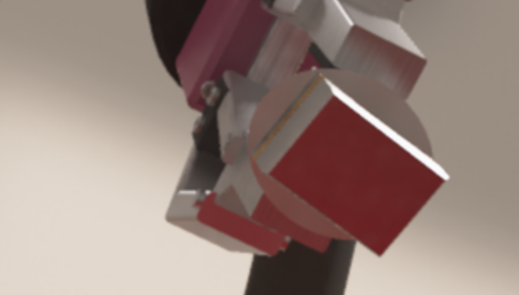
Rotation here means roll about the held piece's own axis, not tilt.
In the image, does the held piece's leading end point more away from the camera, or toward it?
toward

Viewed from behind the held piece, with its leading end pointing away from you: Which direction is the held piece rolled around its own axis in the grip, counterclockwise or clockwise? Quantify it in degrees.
counterclockwise, 12°

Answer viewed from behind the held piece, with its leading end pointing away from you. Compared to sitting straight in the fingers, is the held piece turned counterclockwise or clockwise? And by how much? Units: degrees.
counterclockwise, 12°

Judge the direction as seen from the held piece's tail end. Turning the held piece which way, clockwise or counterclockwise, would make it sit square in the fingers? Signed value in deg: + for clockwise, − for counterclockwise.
12
